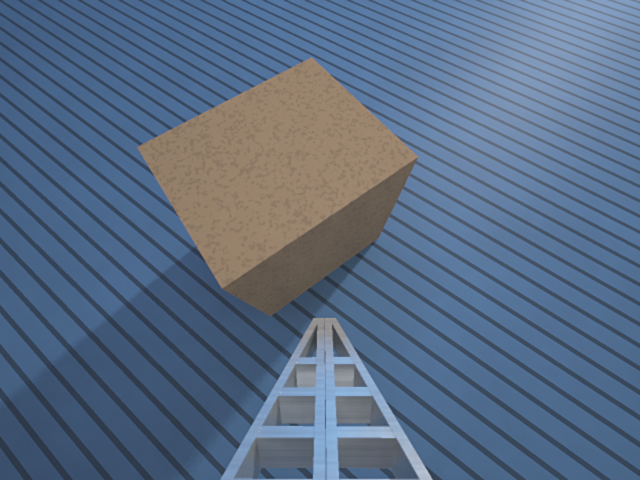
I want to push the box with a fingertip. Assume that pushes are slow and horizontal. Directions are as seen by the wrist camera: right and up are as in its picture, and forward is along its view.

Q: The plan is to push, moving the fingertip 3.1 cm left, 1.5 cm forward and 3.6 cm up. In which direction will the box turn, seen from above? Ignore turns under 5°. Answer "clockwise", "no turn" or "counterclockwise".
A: clockwise

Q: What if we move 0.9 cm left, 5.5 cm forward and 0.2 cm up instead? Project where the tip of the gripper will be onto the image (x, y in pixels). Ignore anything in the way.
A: [307, 295]

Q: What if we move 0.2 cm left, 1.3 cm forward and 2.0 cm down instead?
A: [320, 364]

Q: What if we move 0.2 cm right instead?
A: [329, 328]

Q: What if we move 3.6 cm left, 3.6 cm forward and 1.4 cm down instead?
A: [254, 333]

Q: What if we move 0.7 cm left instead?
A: [306, 328]

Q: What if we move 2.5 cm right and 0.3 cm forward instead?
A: [384, 325]

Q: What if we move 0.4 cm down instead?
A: [324, 338]

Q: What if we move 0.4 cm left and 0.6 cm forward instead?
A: [315, 323]
